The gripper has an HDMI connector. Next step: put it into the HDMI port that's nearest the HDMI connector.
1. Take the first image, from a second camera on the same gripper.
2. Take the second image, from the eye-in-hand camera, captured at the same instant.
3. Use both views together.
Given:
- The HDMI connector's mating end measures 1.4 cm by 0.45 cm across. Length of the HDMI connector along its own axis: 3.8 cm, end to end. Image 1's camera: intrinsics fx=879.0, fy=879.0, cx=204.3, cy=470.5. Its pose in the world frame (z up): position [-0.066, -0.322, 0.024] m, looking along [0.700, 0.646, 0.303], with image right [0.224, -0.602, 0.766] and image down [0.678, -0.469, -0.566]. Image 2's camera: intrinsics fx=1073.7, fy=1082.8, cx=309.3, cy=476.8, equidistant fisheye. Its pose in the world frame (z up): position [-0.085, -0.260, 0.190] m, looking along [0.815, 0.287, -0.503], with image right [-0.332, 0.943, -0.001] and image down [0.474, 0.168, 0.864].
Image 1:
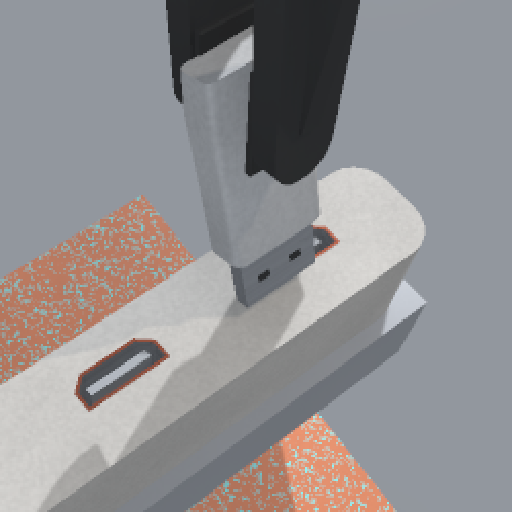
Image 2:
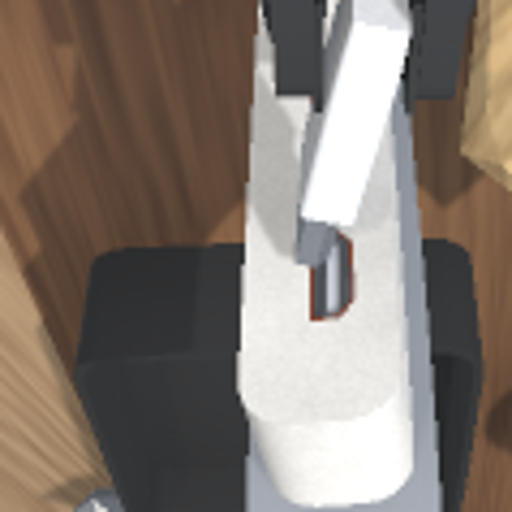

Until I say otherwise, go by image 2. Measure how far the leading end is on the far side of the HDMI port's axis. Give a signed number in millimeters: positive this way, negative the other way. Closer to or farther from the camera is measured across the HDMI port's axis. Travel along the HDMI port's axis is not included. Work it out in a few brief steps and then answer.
Image 2: leading end at [312, 230], HDMI port at [331, 272]
Image 1: leading end at [273, 279], HDMI port at [294, 252]
Let g be the gap along the axis, d the offset away from image 2's camera, and s the offset to the right in image 2
s ≈ -1.2 mm
In image 2 it looks 6.1 mm out along the axis: 0.66 g + 0.75 d = 6.1
In image 1 it looks -4.9 mm out along the axis: 0.61 g - 0.72 d + 0.34 s = -4.9
Solving: g = 1.1 mm, d = 7.2 mm
Answer: 7.2
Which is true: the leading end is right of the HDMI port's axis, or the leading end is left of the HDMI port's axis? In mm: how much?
left, 1.2 mm
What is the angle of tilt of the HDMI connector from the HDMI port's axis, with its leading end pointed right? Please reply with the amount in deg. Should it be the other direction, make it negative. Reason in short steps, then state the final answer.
Leading end at [312, 230]
30 mm back along its center line: [364, 47]
If it were straight, that would be at [272, 52]
The difference has a component of 91.5 px right
At about 8.83 px/mm, that's 91.5 / 8.83 = 10.4 mm
Its tail end leans asin(10.4 / 30) = 20° that way, so its leading end points left
Answer: -20
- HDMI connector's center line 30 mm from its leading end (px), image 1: [249, 106]
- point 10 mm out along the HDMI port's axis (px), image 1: [306, 212]
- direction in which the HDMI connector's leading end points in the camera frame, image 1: [0.17, 0.58, 0.80]
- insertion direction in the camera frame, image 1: [-0.09, 0.37, 0.92]
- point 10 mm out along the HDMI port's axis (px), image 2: [320, 219]
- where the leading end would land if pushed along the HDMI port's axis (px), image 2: [314, 235]
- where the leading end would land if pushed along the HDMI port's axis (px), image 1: [272, 283]
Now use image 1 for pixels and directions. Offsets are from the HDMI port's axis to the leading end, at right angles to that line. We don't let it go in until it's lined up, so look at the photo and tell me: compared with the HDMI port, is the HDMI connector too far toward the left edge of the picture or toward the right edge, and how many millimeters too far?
Toward the left edge, 2.0 mm
